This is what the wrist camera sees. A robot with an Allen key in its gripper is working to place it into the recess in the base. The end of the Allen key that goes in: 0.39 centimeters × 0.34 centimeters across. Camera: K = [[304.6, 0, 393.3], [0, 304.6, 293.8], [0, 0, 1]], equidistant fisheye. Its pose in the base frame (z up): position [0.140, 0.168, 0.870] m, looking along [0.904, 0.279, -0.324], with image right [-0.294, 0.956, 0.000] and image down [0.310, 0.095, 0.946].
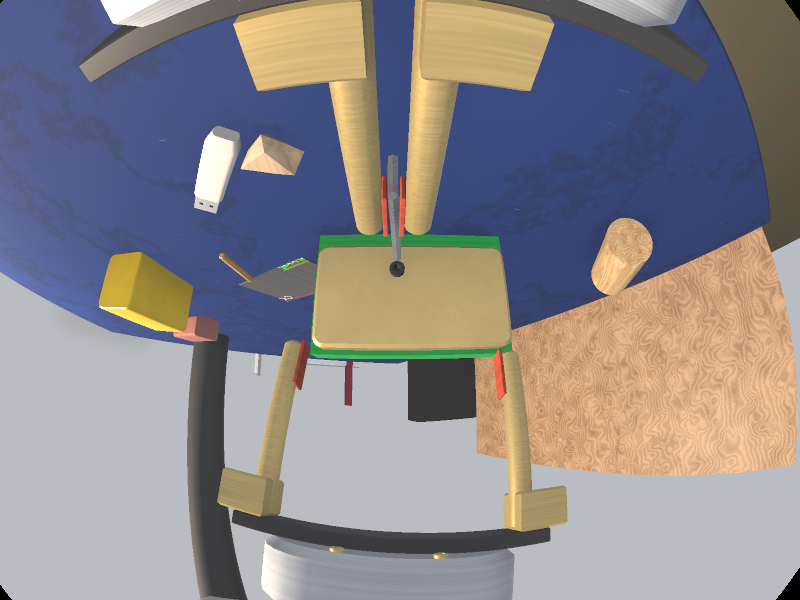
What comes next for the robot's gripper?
Swing the Allen key's rear end 2 deg to the right and 3 deg nearer to the camera, pivoting on its tip. Then slide it straight in.
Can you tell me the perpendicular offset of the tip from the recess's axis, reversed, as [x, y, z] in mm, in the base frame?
[0.0, 0.1, -0.5]
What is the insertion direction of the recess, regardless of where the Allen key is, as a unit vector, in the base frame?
[0.96, 0.29, 0.00]
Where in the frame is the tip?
(397, 257)
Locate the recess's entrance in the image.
(397, 267)
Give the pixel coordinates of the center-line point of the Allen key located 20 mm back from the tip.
(395, 232)
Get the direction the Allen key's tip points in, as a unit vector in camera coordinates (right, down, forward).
[0.04, 0.37, 0.93]
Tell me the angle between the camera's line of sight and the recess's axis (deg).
24
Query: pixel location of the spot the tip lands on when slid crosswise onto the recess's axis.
(397, 256)
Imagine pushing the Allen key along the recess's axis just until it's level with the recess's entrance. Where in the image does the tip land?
(397, 268)
